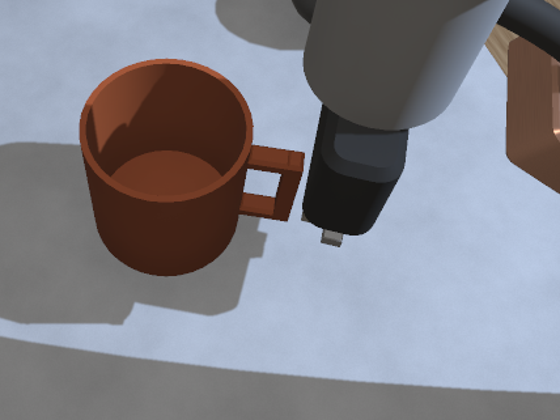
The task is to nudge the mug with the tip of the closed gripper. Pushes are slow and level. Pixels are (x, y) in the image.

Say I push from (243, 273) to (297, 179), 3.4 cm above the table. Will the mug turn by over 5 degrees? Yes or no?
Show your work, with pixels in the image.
In the image, it goes mostly up.
The center of mass is at (176, 180).
The push's line passes right of the center of mass.
Pushing up, right of the center of mass, turns it counterclockwise.
Answer: Yes
